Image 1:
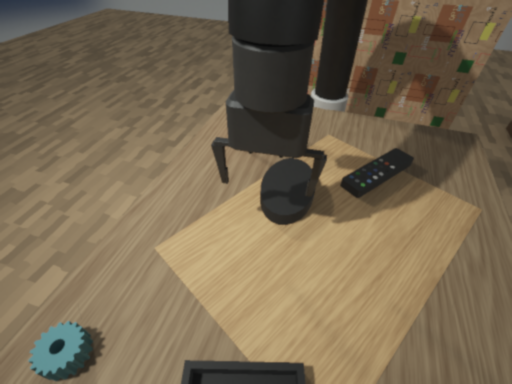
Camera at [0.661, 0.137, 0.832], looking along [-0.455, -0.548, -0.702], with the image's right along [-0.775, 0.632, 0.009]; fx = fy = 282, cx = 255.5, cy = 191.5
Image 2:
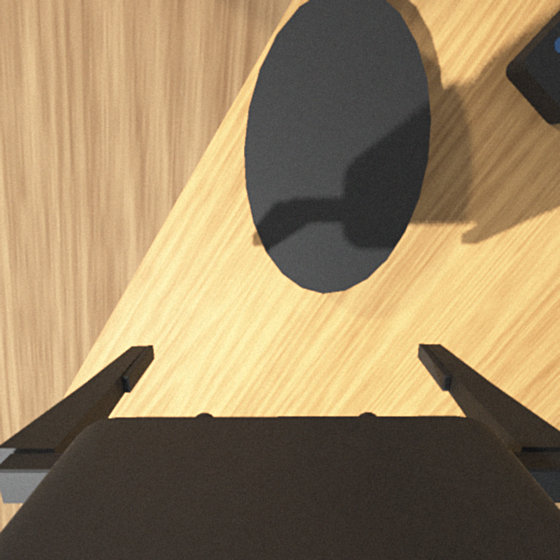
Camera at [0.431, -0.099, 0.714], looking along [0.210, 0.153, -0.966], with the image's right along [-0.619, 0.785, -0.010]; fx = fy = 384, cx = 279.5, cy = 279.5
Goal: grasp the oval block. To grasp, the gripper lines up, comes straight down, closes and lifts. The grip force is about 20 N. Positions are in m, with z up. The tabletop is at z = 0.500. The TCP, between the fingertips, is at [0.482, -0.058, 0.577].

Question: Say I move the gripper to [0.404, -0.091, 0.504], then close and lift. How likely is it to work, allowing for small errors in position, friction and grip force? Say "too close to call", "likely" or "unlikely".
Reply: likely
